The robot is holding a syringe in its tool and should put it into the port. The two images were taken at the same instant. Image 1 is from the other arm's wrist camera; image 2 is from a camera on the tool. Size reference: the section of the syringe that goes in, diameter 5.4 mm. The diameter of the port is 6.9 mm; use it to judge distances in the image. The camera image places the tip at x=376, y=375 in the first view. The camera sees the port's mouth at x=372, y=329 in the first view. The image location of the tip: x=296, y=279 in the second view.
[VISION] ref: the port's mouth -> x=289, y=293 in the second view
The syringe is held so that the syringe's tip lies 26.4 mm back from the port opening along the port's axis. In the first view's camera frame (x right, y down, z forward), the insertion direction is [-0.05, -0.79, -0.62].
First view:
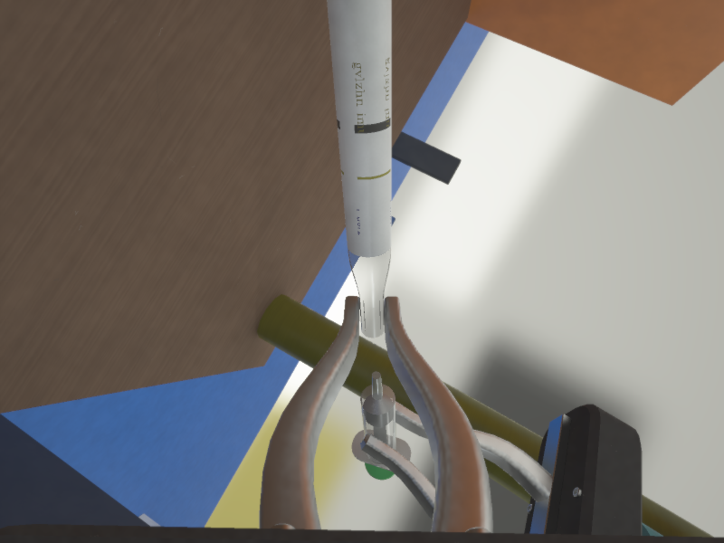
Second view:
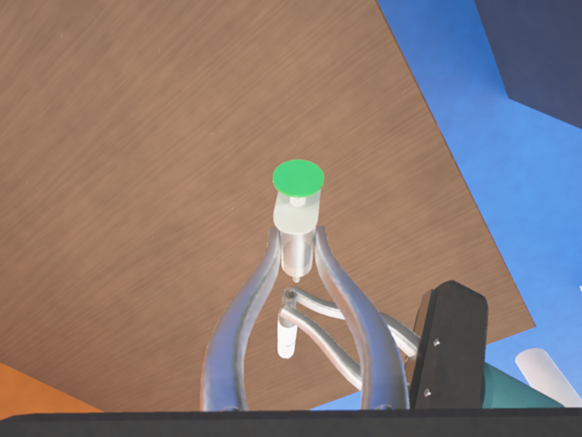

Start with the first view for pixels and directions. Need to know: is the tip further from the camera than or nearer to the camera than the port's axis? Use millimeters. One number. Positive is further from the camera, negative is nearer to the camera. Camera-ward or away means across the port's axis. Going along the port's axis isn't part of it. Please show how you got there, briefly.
The first view: tip at x=376, y=375, port at x=372, y=329
The second view: tip at x=296, y=279, port at x=289, y=293
Let g be the gap along the axis, d the offset away from the first view's camera, and s the offset to the right in the first view
s ≈ 0.7 mm
In the first view it looks 21.4 mm out along the axis: 0.69 g - 0.72 d = 21.4
In the second view it looks 3.8 mm across the axis (right is positive): -0.91 d - 0.41 s = 3.8
Solving: g = 26.3 mm, d = -4.5 mm
Answer: -4.5
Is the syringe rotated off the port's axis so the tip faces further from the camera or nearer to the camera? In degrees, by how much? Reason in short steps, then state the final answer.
Tip at x=376, y=375
50 mm back along its center line: x=379, y=429
If it were straight, that would be at x=378, y=432
The difference has a component of 2.8 px further from the camera
At about 1.7 px/mm, that's 2.8 / 1.7 = 1.6 mm
Its tail end leans asin(1.6 / 50) = 2° that way, so its tip points nearer to the camera
Answer: 2 degrees nearer
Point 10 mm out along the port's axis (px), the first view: x=373, y=344
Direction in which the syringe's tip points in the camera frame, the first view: [-0.06, -0.76, -0.64]
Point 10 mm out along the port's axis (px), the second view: x=289, y=287
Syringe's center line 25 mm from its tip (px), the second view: x=296, y=258
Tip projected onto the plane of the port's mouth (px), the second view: x=294, y=297
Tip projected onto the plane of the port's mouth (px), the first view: x=374, y=336
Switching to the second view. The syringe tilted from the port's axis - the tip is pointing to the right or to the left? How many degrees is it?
2 degrees right
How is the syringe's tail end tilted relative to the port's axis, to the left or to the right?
Left
